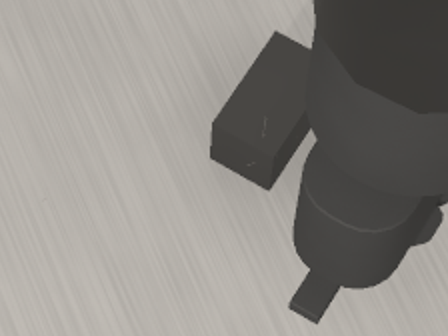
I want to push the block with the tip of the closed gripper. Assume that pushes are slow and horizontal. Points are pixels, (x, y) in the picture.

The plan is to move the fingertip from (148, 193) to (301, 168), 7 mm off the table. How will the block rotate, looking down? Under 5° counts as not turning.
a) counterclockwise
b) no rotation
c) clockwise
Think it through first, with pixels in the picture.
In the picture, it goes mostly right.
The center of mass is at (272, 111). Projected to the push's height, it's at (271, 120).
The push's line passes below the center of mass.
Pushing right, below the center of mass, turns it counterclockwise.
Answer: a
